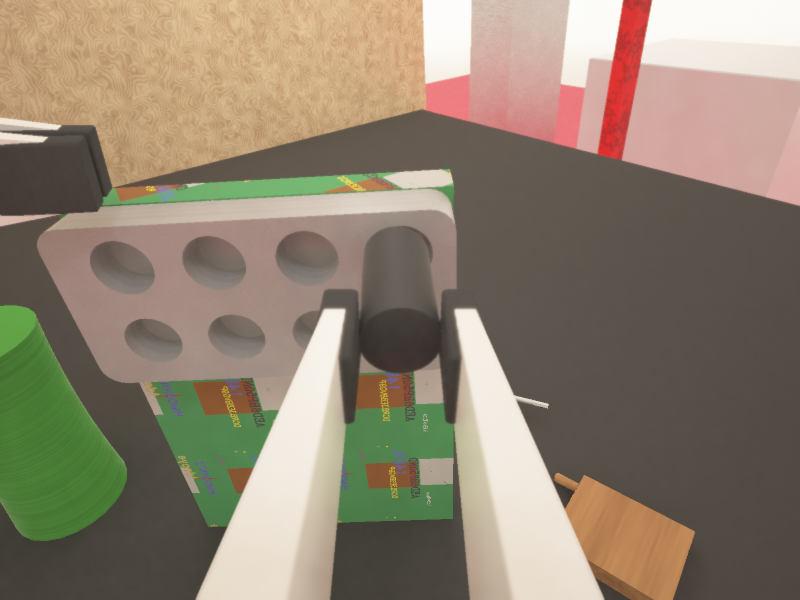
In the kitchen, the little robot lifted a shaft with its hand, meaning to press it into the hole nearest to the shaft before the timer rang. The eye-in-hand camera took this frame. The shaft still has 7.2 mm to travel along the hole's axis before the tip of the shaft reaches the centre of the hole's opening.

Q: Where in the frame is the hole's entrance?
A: (401, 254)
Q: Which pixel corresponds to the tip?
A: (395, 256)
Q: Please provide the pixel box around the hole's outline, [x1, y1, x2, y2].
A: [369, 225, 432, 281]
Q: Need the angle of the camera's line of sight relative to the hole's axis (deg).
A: 29.0
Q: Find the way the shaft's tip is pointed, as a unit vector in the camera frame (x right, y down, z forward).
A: [-0.03, -0.56, 0.83]
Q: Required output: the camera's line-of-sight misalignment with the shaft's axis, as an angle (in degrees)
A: 29.1
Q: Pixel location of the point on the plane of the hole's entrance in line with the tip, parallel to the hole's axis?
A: (396, 245)
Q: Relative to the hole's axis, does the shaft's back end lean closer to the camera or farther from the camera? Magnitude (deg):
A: 0.2° closer
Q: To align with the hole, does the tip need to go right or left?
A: right
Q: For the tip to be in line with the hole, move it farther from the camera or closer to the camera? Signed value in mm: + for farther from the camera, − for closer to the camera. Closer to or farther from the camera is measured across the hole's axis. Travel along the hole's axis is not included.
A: 3.5
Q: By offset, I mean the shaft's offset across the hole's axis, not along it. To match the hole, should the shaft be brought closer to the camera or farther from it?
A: Farther
